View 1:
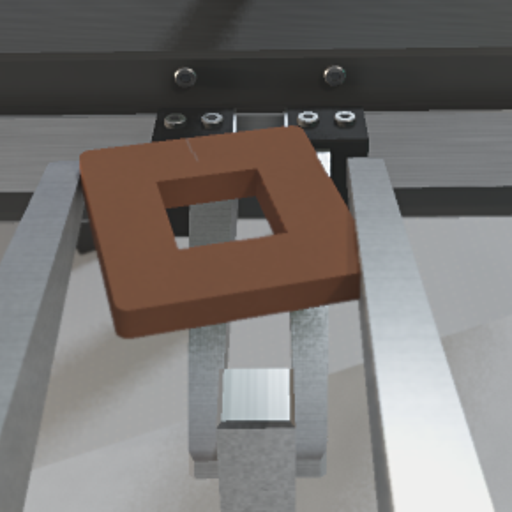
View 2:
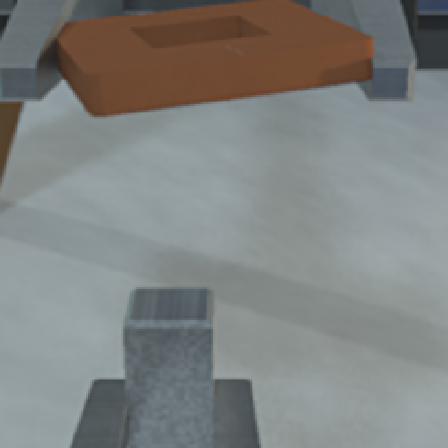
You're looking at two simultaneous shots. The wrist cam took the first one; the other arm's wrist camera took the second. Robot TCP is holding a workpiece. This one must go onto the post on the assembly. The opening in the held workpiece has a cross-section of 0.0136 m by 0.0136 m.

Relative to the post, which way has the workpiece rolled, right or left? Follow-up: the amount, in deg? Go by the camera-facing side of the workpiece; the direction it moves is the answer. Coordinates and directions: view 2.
Right, 16.3°
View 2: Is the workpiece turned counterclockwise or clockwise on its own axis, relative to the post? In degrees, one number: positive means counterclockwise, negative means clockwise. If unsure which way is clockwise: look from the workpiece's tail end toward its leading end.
16.3
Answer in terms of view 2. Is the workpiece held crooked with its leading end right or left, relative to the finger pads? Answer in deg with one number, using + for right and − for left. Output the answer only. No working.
3.7
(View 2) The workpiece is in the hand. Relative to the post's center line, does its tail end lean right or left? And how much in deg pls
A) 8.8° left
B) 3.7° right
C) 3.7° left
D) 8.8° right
C
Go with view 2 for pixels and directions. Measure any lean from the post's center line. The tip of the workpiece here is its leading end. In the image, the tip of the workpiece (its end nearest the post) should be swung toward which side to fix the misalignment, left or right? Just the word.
left
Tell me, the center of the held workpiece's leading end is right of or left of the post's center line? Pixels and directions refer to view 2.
Right
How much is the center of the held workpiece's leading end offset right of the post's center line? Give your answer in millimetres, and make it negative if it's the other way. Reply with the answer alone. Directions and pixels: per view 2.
4
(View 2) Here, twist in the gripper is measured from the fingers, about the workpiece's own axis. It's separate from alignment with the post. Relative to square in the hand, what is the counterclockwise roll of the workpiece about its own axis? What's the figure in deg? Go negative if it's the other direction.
16.3
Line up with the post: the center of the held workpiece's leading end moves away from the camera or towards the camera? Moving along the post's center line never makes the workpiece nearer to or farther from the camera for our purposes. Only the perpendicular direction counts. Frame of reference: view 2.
Towards
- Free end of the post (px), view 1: (255, 393)
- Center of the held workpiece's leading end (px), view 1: (219, 235)
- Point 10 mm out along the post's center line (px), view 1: (254, 341)
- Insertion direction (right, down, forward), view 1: [0.01, 0.87, 0.49]
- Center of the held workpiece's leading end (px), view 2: (200, 69)
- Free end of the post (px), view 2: (170, 303)
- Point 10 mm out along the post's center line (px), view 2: (168, 229)
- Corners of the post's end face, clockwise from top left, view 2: (135, 288), (208, 288), (206, 319), (129, 319)
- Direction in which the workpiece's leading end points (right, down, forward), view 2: [0.06, 0.93, 0.37]
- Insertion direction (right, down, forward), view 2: [0.00, 0.93, 0.36]
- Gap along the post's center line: 29 mm
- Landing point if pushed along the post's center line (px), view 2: (203, 300)
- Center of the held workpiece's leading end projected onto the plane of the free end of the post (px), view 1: (226, 400)
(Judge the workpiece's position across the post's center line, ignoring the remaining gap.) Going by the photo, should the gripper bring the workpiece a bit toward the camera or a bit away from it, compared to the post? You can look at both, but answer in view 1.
A bit away from the camera, 1 mm.
